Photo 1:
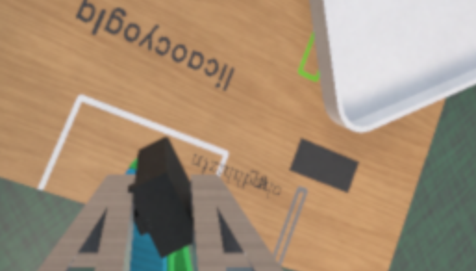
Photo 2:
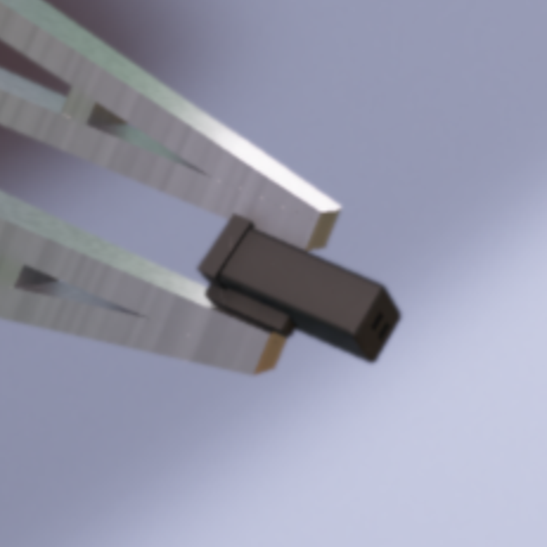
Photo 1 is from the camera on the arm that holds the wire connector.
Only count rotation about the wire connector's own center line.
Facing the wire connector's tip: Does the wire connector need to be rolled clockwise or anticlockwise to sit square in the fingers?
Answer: anticlockwise
